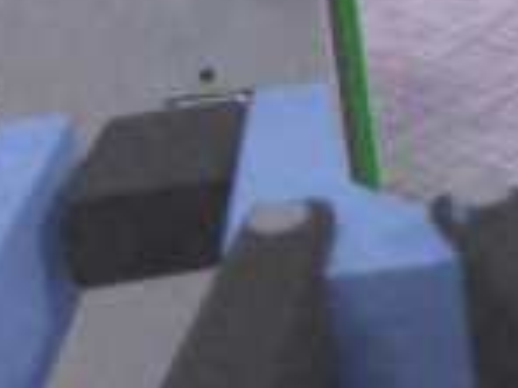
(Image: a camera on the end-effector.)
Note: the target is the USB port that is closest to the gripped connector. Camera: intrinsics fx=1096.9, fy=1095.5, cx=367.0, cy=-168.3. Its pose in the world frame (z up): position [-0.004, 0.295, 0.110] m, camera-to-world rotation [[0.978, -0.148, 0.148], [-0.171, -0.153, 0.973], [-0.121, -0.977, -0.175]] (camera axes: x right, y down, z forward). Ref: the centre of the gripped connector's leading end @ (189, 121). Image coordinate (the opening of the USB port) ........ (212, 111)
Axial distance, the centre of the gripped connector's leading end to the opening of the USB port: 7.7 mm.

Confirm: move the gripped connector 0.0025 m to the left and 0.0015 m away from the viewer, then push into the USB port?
Not yet. That move goes the wrong way. Swing the gripped connector's back end 12° away from the viewer, pivoting on its tip. Move the gripped connector 0.0025 m to the right and 0.0015 m away from the viewer. Then push it straight in.

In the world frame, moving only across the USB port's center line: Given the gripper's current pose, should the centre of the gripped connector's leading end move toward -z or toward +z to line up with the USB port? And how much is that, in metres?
-z, 0.0023 m

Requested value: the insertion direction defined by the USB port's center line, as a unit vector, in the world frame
[0.14, 0.99, 0.00]

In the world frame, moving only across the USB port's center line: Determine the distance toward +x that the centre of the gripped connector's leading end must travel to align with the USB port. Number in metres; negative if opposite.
0.0017

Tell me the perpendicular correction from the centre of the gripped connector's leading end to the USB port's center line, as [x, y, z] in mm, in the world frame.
[1.7, -0.3, -2.3]
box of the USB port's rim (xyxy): [164, 88, 260, 133]
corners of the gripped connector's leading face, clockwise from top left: (140, 111), (234, 96), (238, 131), (144, 146)
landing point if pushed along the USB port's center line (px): (197, 96)
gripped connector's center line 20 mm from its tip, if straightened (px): (165, 200)
